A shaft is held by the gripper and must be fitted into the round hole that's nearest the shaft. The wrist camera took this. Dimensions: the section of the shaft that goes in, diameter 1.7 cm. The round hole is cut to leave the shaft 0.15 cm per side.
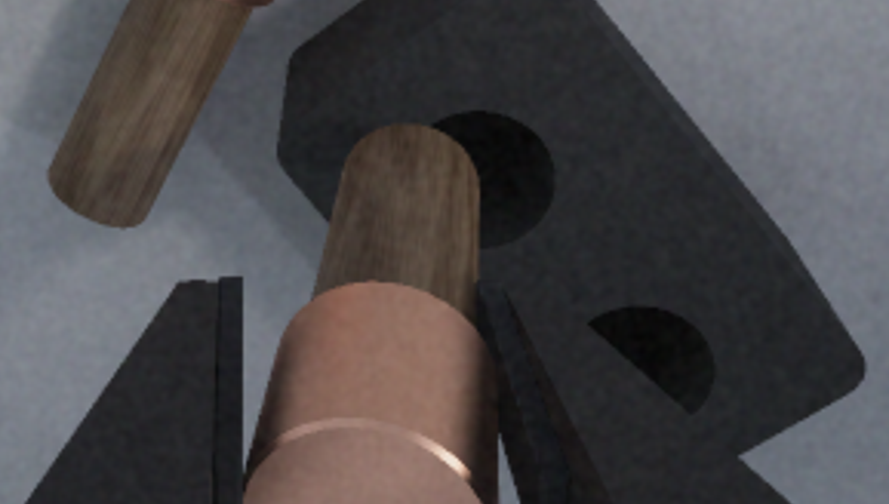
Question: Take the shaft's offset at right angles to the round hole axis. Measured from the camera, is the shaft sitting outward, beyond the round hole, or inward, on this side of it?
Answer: Inward
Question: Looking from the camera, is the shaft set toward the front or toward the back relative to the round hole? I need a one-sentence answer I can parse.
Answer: It is set toward the front.
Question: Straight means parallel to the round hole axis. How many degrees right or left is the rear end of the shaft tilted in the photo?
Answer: 5.5° left.
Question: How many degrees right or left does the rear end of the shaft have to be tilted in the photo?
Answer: 5.5° right.
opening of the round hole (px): (478, 180)
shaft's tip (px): (409, 186)
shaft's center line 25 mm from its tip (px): (395, 292)
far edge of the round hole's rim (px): (487, 248)
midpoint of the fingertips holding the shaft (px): (358, 309)
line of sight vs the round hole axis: 26.7 degrees
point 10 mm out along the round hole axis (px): (485, 217)
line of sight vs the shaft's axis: 26.7 degrees
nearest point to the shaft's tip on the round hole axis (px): (485, 216)
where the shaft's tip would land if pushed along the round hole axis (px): (406, 152)
